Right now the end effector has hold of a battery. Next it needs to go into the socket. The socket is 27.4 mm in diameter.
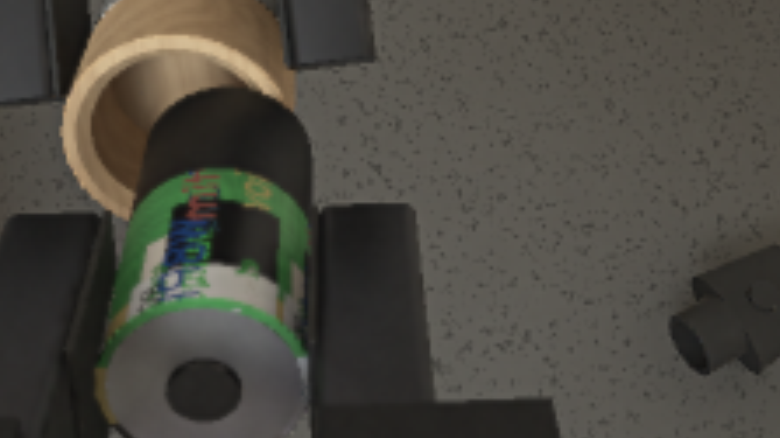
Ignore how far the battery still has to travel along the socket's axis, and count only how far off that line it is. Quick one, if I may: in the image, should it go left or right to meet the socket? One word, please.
left
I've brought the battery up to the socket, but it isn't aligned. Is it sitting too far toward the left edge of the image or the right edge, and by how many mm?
The right edge, 8.4 mm
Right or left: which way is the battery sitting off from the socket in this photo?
right
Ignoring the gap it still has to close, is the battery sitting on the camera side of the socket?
No
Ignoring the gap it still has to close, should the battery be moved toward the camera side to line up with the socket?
Yes
